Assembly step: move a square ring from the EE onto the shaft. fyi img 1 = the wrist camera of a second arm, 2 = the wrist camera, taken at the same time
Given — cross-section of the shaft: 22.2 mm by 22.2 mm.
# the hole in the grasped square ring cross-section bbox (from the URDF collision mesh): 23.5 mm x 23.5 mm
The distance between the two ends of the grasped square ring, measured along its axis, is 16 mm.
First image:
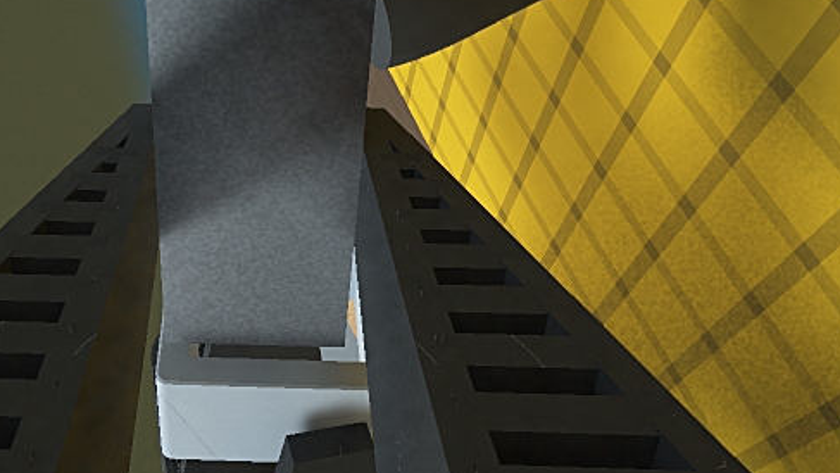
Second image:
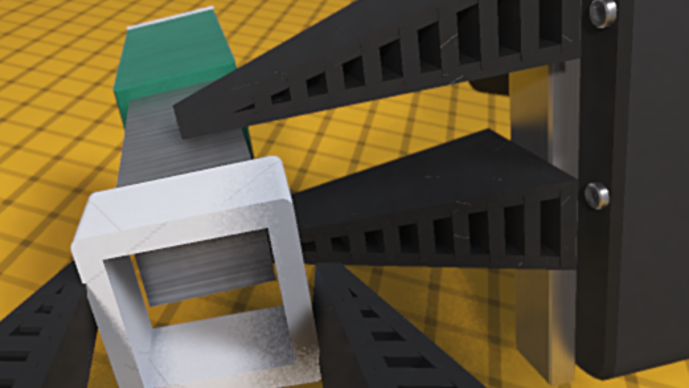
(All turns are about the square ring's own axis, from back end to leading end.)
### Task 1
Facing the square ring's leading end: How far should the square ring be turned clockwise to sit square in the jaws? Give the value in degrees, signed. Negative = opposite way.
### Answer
-13

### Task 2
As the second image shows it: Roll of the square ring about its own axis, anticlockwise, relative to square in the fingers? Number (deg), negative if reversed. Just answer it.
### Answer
13

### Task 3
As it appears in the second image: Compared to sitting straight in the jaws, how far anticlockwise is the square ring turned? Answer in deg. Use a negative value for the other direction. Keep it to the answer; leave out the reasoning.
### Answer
13

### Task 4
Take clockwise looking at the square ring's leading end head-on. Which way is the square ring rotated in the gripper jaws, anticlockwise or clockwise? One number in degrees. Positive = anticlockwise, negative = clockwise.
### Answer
-13
